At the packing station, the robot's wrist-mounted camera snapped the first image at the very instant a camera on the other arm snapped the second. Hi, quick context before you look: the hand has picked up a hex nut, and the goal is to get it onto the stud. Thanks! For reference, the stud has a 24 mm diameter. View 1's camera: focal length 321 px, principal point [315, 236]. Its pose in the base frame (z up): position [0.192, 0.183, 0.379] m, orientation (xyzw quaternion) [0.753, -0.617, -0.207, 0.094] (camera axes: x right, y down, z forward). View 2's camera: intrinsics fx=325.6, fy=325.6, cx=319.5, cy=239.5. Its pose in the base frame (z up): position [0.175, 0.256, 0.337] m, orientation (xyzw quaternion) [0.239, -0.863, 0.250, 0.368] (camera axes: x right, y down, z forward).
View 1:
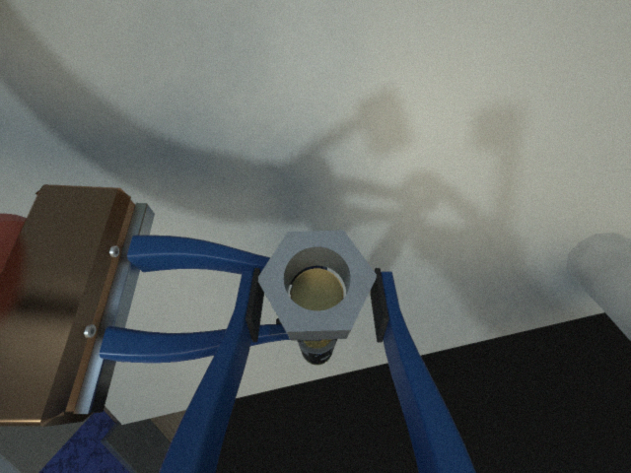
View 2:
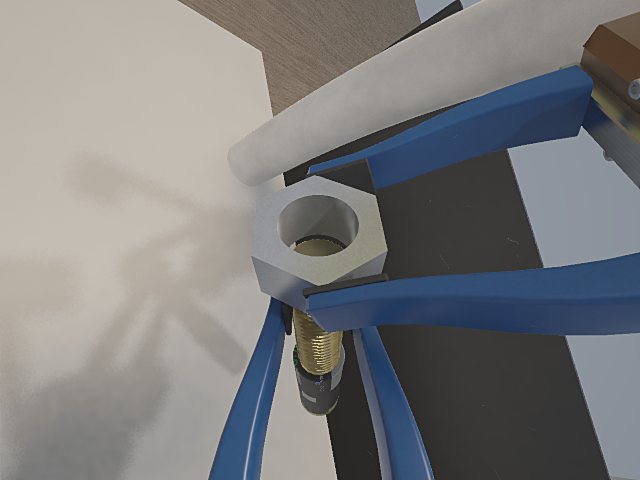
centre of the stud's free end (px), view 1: [316, 293]
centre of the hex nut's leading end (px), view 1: [317, 292]
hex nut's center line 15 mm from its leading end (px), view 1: [317, 281]
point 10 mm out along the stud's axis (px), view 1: [316, 286]
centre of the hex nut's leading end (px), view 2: [318, 261]
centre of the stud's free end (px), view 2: [318, 263]
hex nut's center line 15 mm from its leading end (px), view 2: [318, 234]
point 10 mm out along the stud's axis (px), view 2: [317, 246]
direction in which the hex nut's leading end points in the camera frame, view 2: [0.00, 0.62, 0.78]
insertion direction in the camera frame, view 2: [0.00, 0.62, 0.78]
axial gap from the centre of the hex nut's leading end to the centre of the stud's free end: 0.8 mm
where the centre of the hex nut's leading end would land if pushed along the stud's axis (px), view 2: [318, 263]
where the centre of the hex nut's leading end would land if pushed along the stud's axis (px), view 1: [317, 293]
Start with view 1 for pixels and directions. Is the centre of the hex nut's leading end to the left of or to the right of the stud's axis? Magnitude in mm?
right, 0.1 mm
